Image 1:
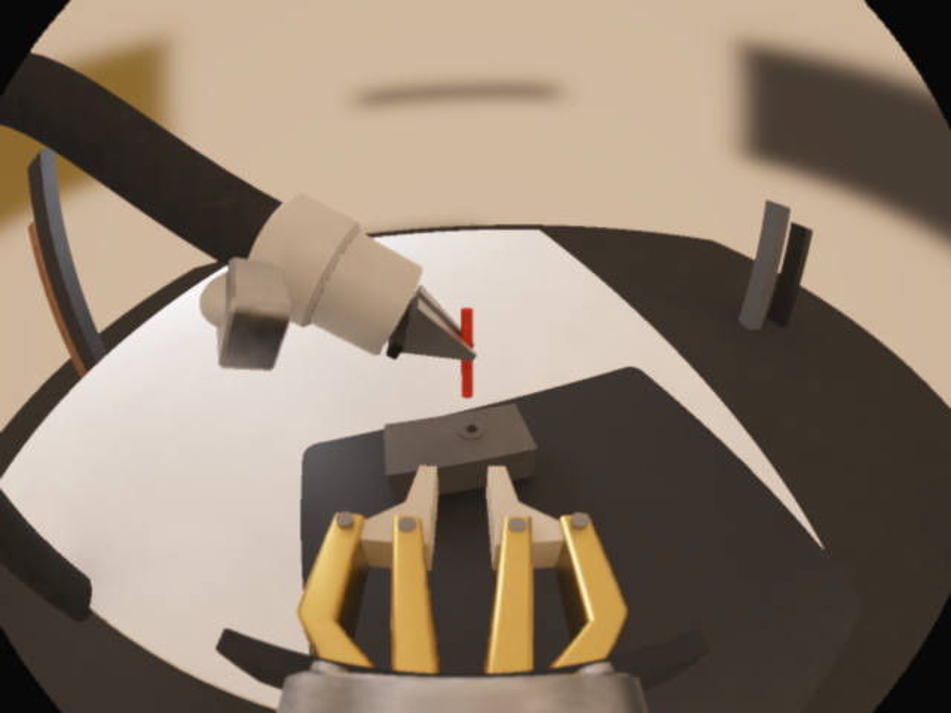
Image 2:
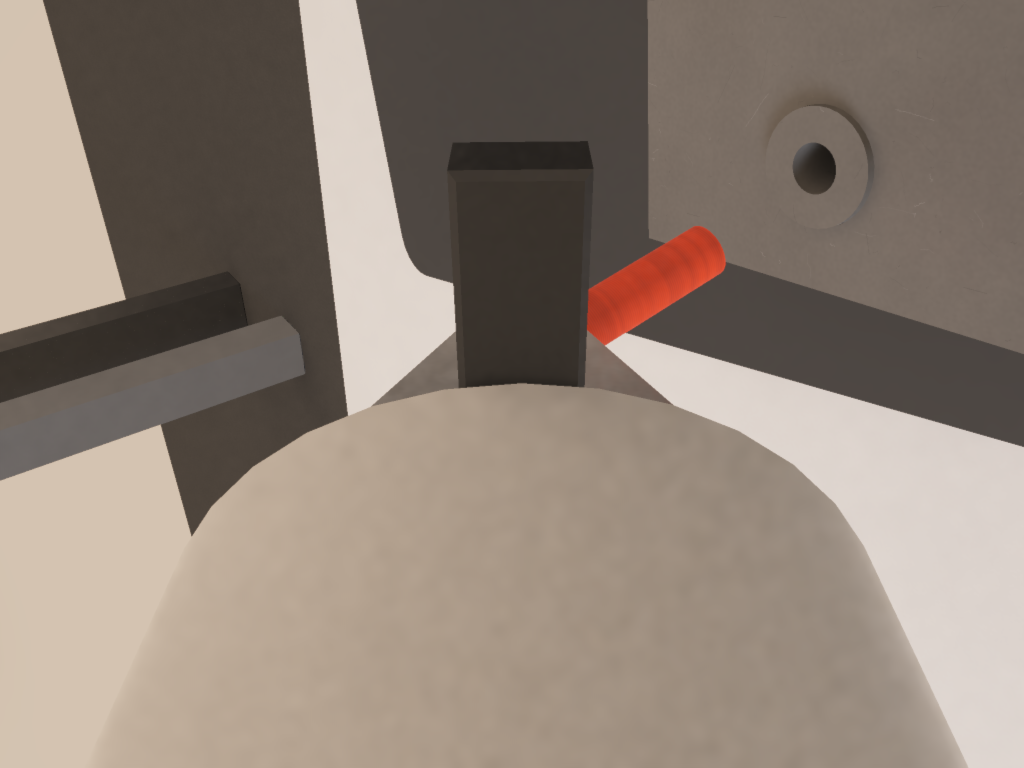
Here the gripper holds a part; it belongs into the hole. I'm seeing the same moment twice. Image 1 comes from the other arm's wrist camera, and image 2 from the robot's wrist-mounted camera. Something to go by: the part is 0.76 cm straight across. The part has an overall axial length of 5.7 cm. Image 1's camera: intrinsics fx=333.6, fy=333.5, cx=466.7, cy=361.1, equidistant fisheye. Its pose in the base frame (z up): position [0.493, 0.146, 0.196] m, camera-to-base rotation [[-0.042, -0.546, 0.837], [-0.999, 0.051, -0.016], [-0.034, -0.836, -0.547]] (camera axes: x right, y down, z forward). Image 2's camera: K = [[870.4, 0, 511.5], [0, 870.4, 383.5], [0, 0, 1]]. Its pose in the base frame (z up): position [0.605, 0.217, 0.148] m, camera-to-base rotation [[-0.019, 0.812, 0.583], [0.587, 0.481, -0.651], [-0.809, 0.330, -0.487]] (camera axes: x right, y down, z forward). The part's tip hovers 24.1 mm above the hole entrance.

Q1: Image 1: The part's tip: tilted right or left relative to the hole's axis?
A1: Left

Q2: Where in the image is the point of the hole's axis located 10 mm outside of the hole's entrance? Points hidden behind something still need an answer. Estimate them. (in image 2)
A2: [770, 183]

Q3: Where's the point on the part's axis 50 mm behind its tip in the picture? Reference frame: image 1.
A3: [466, 319]

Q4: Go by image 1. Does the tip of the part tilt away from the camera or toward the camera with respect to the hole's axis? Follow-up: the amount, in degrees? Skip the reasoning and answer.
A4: Toward, 14 degrees

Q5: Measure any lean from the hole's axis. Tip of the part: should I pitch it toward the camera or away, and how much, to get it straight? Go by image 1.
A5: Away, 14°

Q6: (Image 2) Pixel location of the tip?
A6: [706, 250]

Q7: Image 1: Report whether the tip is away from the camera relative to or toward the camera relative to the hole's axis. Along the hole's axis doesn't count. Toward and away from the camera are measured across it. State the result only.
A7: Away

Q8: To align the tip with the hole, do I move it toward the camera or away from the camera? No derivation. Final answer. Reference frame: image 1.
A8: Toward

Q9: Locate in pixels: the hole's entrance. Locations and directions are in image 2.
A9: [813, 168]

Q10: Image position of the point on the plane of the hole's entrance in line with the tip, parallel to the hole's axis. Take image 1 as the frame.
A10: [468, 423]

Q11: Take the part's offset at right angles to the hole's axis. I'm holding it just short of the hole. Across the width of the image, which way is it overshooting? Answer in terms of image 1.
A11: To the left.

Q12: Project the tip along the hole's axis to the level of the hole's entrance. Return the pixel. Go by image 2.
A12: [815, 210]

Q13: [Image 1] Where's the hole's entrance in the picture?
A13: [471, 429]

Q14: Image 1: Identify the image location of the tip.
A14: [467, 396]

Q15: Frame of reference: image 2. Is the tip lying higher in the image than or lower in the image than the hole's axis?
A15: Lower

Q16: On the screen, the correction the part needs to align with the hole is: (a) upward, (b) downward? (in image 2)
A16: (a) upward
